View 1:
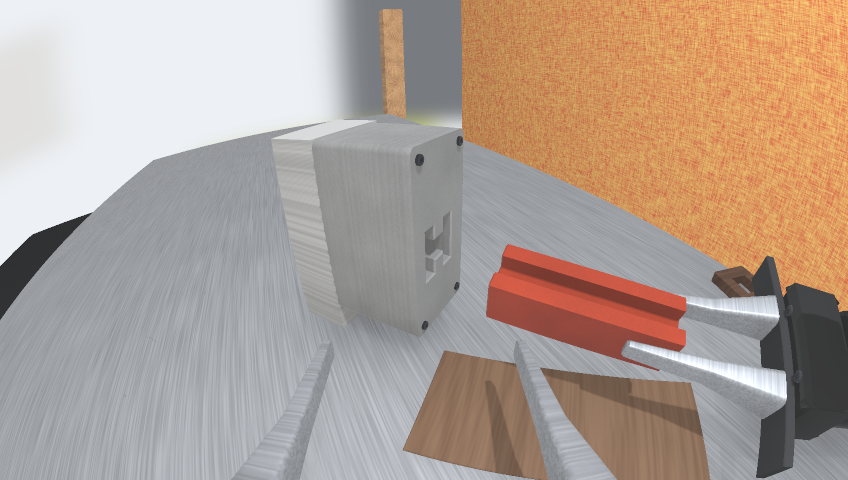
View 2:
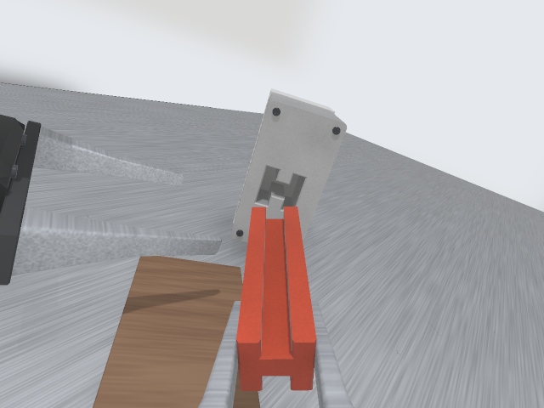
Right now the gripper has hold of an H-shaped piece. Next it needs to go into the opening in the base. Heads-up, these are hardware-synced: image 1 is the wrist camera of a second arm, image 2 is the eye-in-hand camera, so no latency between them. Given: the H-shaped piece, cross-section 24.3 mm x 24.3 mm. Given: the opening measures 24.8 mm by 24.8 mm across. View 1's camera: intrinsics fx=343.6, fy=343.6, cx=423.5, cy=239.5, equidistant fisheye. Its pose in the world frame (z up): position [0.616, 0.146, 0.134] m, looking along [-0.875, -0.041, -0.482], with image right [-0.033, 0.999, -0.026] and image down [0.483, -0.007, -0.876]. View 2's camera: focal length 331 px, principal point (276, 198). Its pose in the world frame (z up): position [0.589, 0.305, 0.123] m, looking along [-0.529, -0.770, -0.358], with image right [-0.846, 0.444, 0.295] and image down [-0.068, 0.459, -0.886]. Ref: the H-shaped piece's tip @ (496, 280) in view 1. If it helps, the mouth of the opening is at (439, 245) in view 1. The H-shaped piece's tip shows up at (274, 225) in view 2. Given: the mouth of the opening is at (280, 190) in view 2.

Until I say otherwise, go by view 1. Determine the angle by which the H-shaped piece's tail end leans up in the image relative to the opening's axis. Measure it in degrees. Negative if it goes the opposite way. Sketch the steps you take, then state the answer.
Tip at (496, 280)
50 mm back along its center line: (602, 314)
If it were straight, that would be at (605, 309)
The difference has a component of 5.3 px down in the image
At about 2.36 px/mm, that's 5.3 / 2.36 = 2.2 mm
Its tail end leans asin(2.2 / 50) = 3° that way, so its tip points up in the image
So: -3
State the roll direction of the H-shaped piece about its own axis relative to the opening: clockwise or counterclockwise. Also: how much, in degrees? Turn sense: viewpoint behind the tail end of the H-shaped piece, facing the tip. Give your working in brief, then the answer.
Across its tip, its midline runs from (487, 300) to (504, 262)
Matched to the opening, that would run from (487, 295) to (503, 267)
So it's rolled about 17° counterclockwise
So: 17 deg counterclockwise
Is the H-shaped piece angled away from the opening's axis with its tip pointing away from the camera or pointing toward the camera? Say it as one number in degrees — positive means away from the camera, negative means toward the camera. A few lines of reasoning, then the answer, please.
If it were straight, the H-shaped piece would be seen about 77° from end-on
It's seen about 81° from end-on
Its tail end leans 81 - 77 = 4° away from the camera, so its tip points toward the camera
So: -4
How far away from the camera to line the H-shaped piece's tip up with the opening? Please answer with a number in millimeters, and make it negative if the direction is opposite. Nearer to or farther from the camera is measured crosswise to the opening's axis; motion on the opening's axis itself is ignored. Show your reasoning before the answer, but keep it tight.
View 1: tip at (496, 280), opening at (439, 245)
View 2: tip at (274, 225), opening at (280, 190)
Let g be the gap along the axis, d the offset away from view 1's camera, and s the offset downward in view 1
s ≈ 8.7 mm
In view 1 it looks 28.4 mm out along the axis: 0.92 g + 0.4 d - 0.01 s = 28.4
In view 2 it looks 19.2 mm out along the axis: 0.35 g + 0.76 d + 0.55 s = 19.2
Solving: g = 28.4 mm, d = 5.9 mm
So: -5.9
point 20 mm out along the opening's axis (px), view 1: (480, 256)
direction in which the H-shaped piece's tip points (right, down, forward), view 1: [-0.89, -0.27, 0.38]
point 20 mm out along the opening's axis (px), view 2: (280, 203)
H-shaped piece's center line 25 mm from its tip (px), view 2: (275, 252)
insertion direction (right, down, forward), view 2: [0.00, -0.37, 0.93]
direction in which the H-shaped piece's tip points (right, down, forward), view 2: [-0.01, -0.45, 0.89]
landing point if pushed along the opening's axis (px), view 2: (274, 205)
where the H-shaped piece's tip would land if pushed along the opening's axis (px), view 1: (439, 265)
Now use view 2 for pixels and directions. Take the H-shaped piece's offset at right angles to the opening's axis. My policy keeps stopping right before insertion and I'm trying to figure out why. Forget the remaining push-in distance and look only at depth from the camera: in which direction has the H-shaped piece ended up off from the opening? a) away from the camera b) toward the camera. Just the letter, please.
a
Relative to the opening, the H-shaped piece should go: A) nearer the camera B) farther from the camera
A
